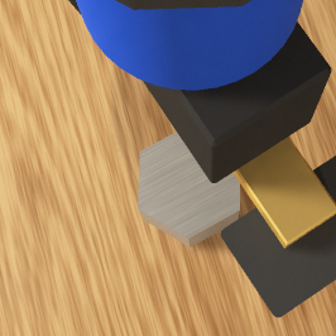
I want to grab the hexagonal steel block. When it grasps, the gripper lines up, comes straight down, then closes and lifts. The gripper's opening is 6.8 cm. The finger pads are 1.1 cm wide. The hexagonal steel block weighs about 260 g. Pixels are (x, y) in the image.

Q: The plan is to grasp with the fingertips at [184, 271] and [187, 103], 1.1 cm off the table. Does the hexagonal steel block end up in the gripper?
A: Yes.
